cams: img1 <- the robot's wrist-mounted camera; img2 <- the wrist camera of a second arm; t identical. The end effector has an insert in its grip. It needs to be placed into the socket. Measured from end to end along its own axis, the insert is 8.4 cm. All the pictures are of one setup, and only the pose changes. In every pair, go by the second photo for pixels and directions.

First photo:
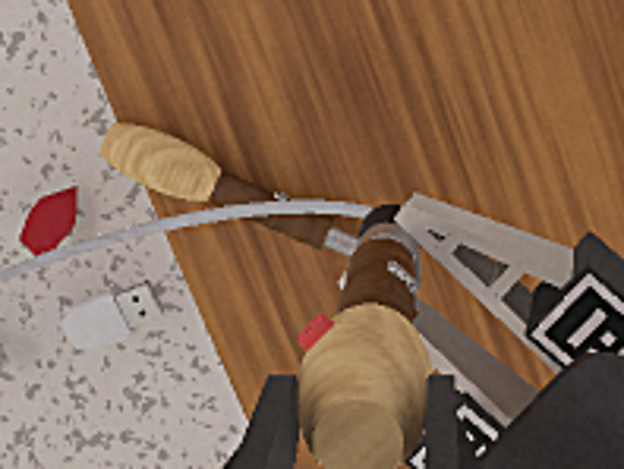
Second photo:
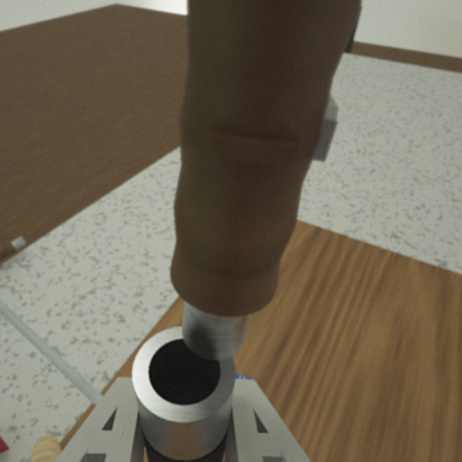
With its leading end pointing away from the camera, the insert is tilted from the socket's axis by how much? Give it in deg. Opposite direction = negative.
-3

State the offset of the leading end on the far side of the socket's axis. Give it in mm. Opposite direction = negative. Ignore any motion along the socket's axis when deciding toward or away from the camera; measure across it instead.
3

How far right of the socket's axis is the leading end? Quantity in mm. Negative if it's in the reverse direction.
3

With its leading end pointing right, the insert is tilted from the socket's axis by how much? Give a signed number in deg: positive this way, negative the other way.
-4

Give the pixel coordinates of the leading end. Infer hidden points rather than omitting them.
(213, 334)

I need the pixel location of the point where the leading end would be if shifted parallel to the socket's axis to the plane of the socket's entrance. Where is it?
(212, 346)

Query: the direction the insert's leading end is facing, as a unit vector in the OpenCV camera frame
[-0.07, 0.79, 0.61]

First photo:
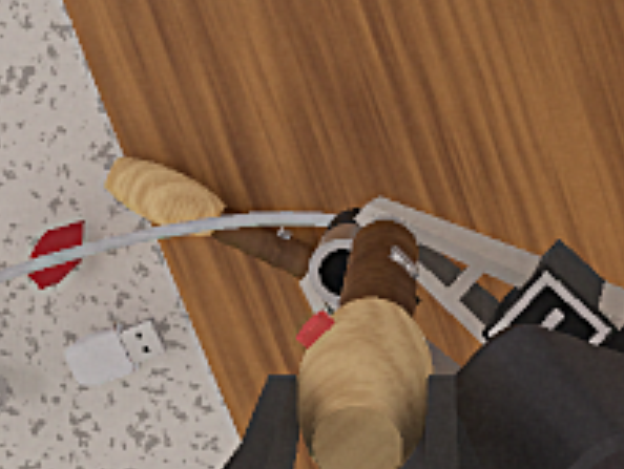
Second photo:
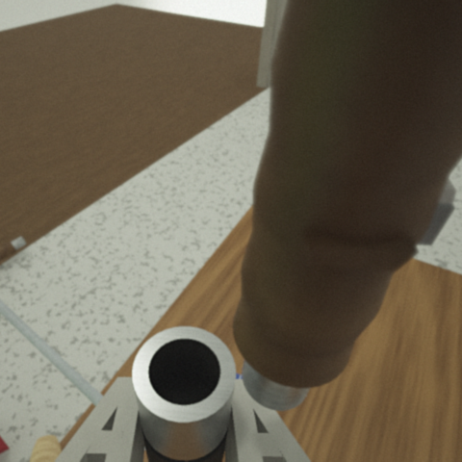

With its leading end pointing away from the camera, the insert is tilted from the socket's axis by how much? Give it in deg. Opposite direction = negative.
3

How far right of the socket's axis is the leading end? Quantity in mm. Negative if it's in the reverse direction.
10

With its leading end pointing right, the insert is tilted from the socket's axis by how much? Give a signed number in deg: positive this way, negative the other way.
-1

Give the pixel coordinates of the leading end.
(274, 378)

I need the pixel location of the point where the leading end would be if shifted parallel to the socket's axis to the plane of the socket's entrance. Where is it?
(273, 381)

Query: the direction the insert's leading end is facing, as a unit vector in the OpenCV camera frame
[-0.01, 0.72, 0.69]

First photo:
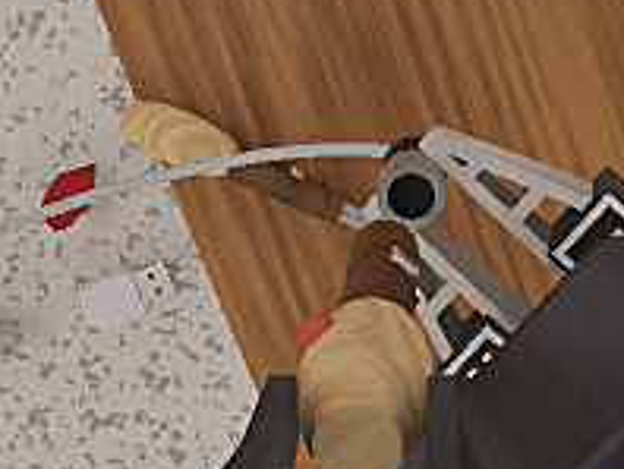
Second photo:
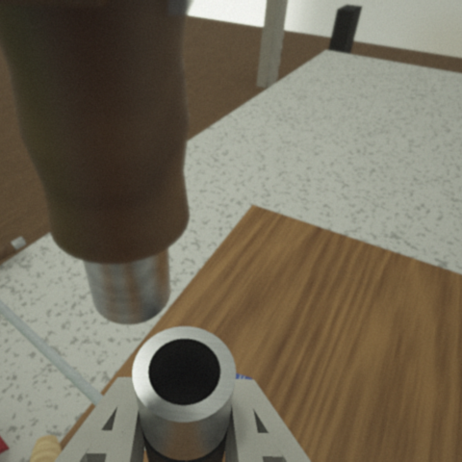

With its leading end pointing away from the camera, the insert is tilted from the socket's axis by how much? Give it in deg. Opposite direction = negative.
0

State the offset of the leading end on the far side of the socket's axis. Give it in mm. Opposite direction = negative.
1

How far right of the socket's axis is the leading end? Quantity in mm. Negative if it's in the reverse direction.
-5

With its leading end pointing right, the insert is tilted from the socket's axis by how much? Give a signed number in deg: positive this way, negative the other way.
0

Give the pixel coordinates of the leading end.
(132, 294)

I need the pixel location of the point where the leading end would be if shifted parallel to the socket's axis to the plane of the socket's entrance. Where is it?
(142, 364)

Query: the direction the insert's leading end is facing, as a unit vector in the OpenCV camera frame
[0.00, 0.76, 0.65]

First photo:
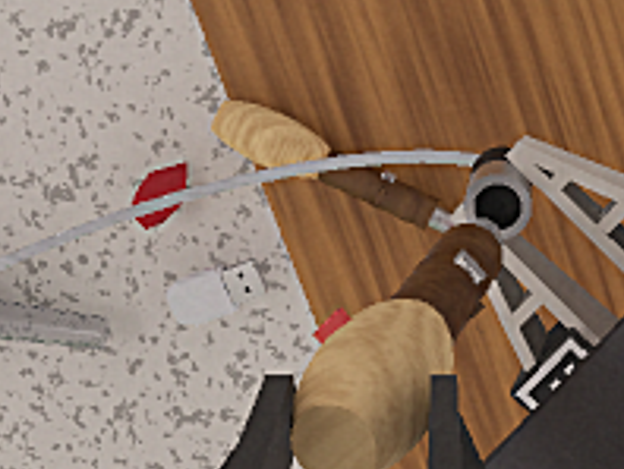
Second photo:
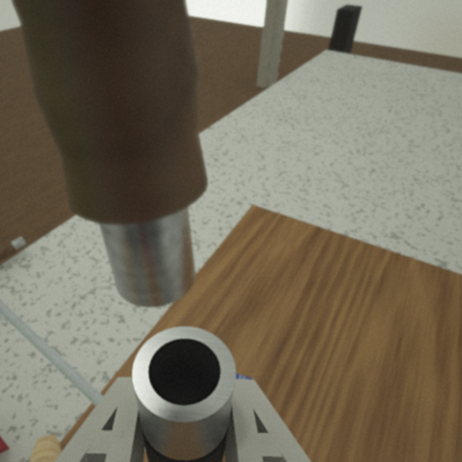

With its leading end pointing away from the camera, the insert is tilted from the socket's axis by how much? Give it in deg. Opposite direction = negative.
-7

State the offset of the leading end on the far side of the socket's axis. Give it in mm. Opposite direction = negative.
1

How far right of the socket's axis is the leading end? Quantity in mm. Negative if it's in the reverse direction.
-3

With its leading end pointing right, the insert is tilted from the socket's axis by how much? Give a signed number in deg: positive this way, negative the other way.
5

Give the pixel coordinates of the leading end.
(156, 280)

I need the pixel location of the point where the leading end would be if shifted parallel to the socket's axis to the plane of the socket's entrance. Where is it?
(163, 364)

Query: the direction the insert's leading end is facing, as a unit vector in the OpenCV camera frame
[0.10, 0.83, 0.55]
